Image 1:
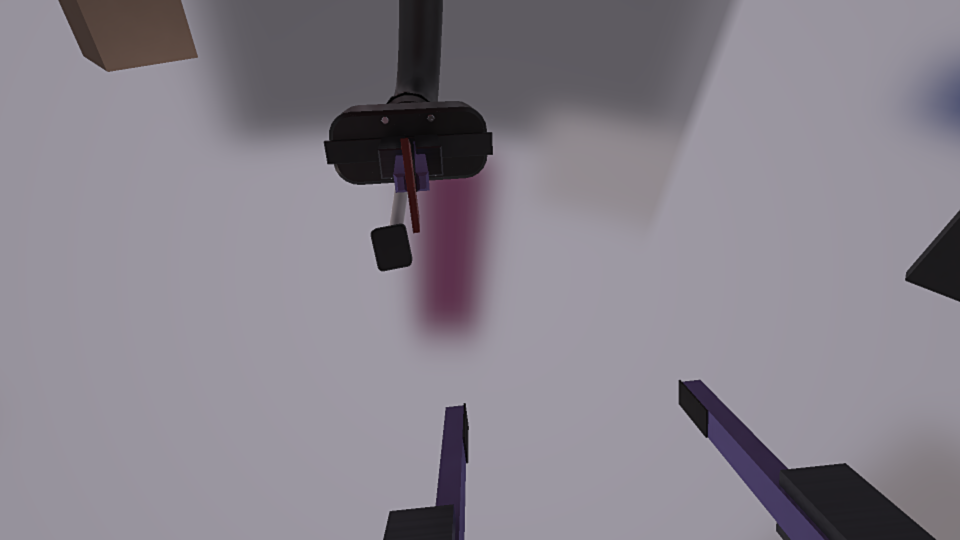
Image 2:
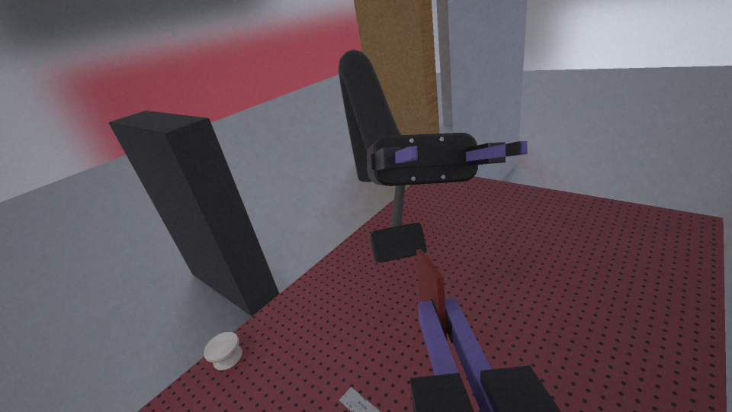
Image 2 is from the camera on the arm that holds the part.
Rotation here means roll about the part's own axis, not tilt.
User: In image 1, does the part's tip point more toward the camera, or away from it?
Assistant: Toward
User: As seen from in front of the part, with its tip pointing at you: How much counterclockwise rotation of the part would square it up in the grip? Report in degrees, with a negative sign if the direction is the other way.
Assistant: -2.2
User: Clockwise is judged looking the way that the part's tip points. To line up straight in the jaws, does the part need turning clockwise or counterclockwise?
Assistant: Counterclockwise
